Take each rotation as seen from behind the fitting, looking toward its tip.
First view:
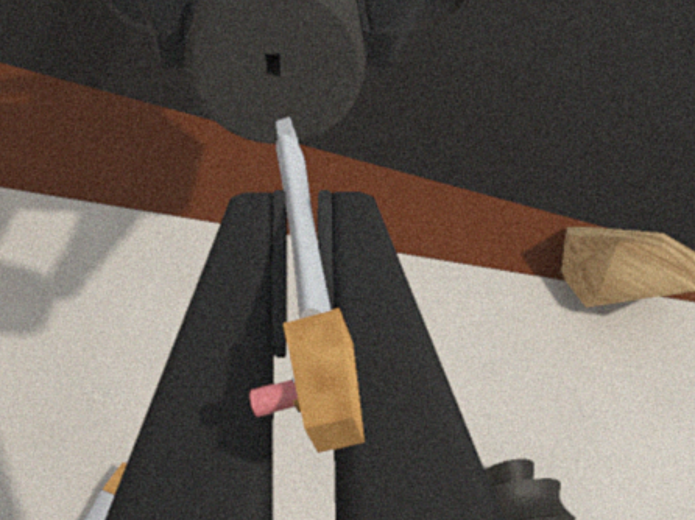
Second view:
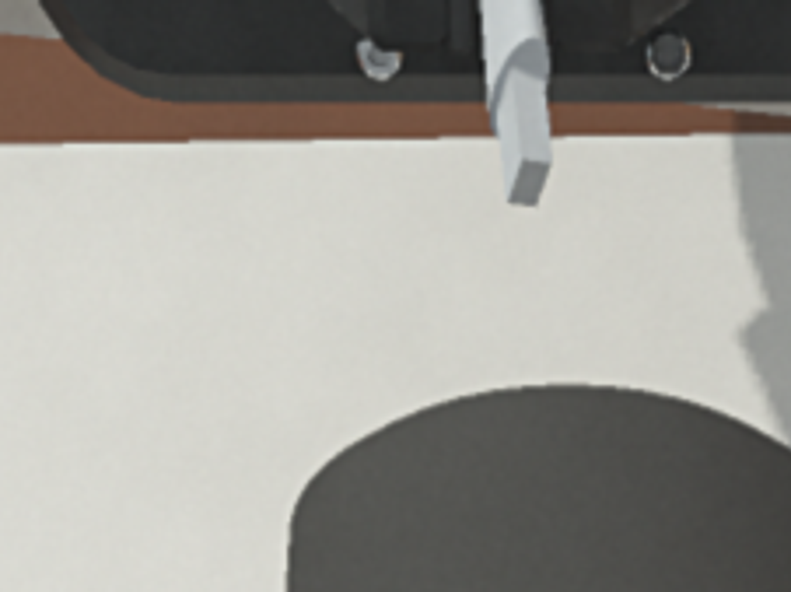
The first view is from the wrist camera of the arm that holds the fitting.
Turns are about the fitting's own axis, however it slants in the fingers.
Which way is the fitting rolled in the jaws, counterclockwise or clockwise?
Counterclockwise

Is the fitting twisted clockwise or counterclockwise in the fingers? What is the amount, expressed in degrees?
Counterclockwise, 16 deg
